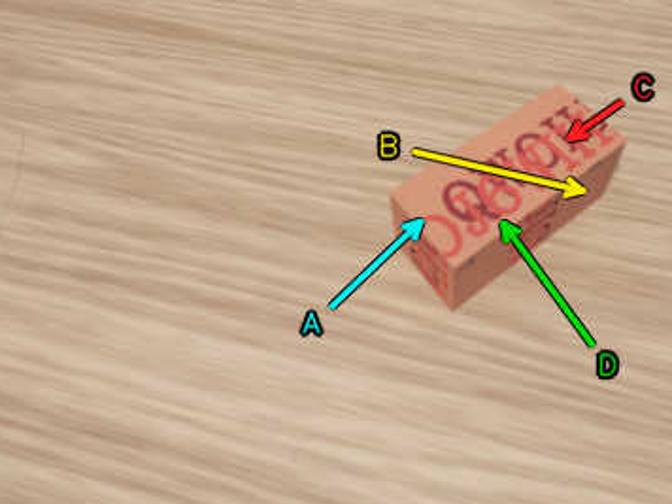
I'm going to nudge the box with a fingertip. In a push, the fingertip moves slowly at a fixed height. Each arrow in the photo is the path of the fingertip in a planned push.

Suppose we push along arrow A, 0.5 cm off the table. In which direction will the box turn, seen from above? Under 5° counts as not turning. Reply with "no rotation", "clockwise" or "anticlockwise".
clockwise
